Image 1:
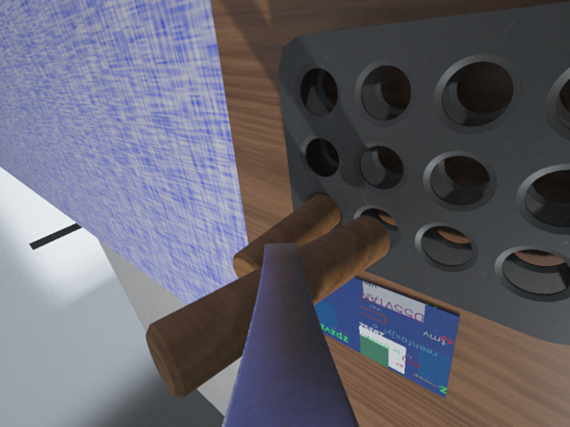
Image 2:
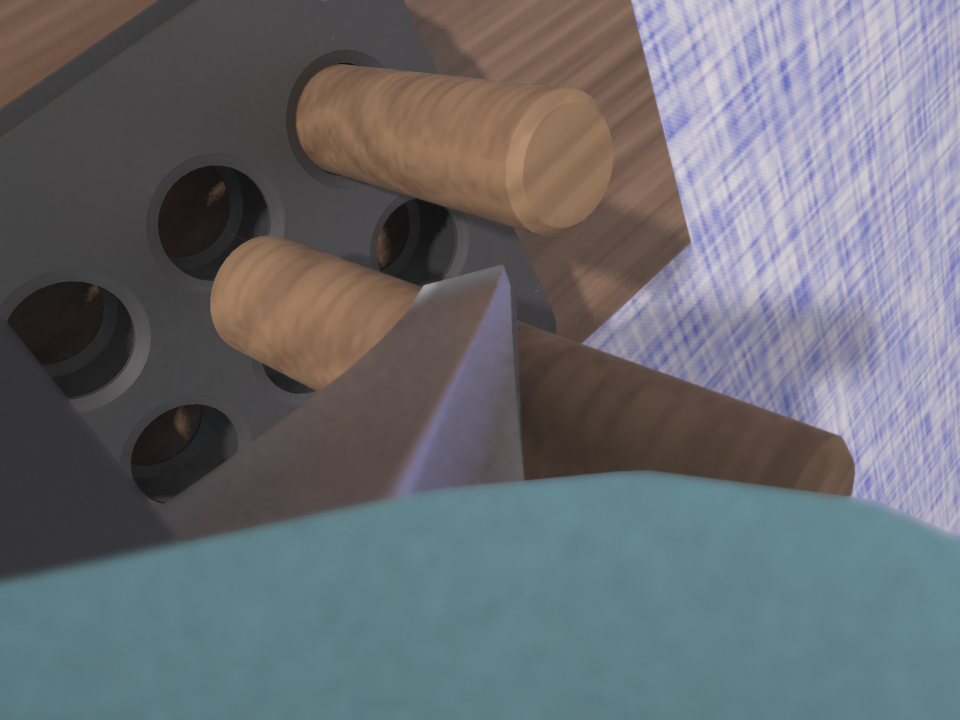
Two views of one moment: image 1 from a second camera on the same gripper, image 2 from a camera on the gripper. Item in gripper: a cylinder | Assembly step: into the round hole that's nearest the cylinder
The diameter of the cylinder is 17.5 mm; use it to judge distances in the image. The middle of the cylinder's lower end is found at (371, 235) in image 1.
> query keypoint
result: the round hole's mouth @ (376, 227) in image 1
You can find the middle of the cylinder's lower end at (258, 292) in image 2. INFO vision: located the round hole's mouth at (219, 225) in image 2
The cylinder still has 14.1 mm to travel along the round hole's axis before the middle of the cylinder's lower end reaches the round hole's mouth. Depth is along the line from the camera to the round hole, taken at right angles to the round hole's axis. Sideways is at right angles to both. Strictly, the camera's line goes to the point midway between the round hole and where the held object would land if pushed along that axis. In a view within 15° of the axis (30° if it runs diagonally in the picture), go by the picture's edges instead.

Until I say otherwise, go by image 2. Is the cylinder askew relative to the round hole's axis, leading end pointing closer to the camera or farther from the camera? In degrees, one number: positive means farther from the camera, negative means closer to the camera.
-10.1
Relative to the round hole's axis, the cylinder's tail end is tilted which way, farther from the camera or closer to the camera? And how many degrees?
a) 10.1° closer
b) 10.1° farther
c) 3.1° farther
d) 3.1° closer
b
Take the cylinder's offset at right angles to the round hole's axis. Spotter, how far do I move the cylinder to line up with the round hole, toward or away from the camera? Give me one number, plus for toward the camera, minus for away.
+3.7 mm
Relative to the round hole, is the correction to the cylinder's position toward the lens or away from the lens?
Toward the lens
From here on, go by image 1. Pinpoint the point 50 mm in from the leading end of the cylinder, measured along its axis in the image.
(272, 295)
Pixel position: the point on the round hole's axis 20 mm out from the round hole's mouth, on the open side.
(353, 252)
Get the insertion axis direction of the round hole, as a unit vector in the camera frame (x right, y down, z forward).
[0.63, -0.45, 0.63]
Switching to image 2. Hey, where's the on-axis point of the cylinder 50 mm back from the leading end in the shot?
(528, 409)
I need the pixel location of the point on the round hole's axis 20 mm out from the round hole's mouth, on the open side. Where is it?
(276, 253)
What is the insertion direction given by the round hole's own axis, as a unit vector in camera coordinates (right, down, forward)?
[-0.61, -0.31, 0.73]
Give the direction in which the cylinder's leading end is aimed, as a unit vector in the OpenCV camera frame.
[-0.75, -0.30, 0.59]
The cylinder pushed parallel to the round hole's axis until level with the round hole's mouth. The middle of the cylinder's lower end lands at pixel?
(220, 270)
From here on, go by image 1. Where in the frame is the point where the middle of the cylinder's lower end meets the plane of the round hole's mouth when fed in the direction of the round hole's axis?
(386, 219)
